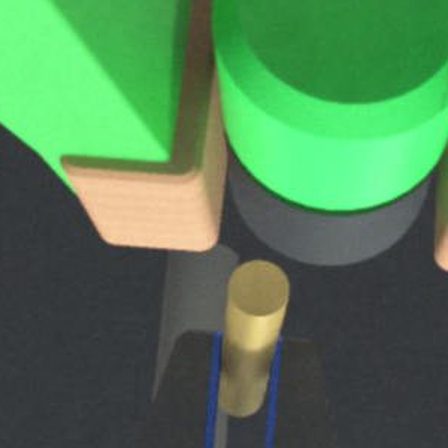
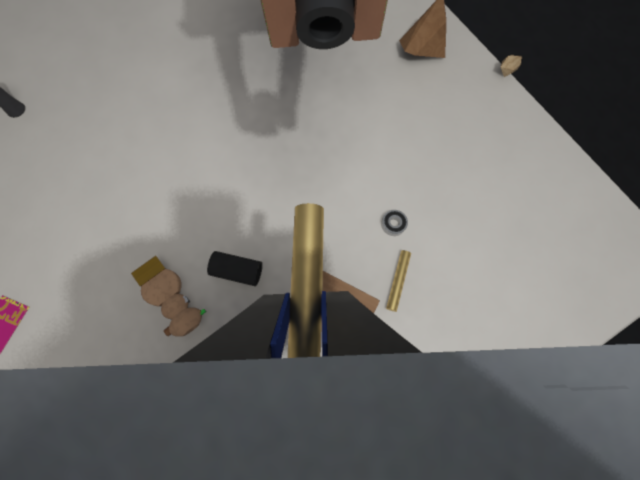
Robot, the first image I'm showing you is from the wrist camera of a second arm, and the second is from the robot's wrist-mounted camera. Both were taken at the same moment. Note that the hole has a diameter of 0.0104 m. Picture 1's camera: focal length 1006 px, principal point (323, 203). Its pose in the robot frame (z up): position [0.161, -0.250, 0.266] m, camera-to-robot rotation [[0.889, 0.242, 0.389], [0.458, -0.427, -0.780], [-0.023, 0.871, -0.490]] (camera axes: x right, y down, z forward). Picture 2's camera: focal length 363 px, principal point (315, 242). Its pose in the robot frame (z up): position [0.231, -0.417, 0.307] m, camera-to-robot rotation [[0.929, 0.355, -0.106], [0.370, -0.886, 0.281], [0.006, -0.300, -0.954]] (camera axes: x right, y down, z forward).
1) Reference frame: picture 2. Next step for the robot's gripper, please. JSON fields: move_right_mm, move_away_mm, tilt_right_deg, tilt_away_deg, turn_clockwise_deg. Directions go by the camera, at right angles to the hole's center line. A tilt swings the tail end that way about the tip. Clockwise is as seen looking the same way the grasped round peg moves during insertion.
{"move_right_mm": 7.8, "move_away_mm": -3.6, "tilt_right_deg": 4, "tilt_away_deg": 8, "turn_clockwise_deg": 0}
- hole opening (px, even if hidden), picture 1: (328, 170)
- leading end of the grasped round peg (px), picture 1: (259, 288)
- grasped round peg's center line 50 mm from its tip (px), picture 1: (241, 390)
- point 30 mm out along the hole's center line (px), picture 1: (316, 262)
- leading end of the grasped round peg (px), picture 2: (309, 208)
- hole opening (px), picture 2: (325, 29)
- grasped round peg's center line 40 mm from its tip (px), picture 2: (304, 343)
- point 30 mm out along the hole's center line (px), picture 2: (330, 117)
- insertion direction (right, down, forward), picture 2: [-0.04, -0.99, 0.14]
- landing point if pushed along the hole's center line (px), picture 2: (302, 39)
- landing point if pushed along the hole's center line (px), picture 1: (250, 129)

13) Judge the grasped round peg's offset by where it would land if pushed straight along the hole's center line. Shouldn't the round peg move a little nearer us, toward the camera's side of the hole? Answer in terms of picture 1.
Yes

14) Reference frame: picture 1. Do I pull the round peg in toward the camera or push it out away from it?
Pull it in toward the camera, 4.0 mm.

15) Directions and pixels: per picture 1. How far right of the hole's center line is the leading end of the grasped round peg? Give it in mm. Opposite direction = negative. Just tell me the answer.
-7.6

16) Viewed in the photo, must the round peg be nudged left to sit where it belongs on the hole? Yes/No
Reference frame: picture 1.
No
